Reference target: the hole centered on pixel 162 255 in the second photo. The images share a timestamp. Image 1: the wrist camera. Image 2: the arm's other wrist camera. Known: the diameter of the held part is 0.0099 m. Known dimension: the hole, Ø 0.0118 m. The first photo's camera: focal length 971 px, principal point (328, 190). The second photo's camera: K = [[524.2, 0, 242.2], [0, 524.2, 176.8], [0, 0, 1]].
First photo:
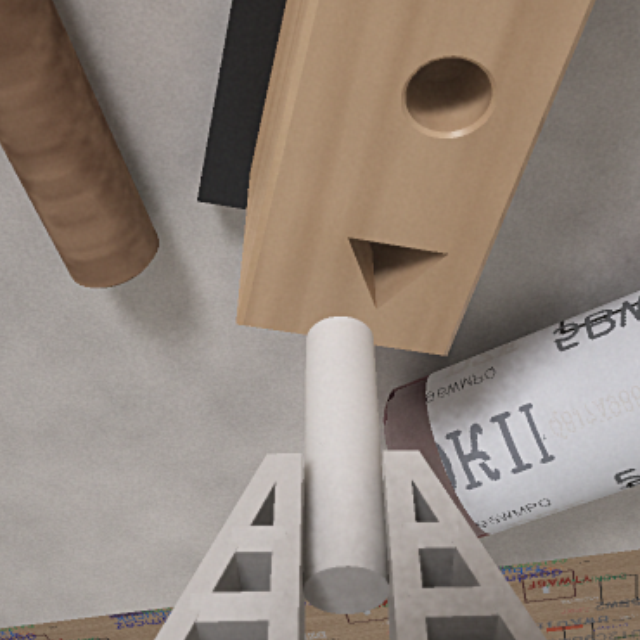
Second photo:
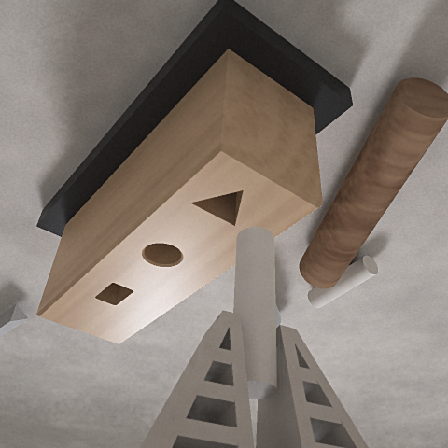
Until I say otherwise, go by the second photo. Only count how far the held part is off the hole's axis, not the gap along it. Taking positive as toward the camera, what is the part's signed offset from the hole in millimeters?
+27.5 mm
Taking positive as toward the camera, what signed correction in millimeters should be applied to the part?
-27.5 mm
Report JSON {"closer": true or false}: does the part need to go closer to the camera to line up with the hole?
{"closer": false}
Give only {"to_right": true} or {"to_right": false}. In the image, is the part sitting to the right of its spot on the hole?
{"to_right": true}
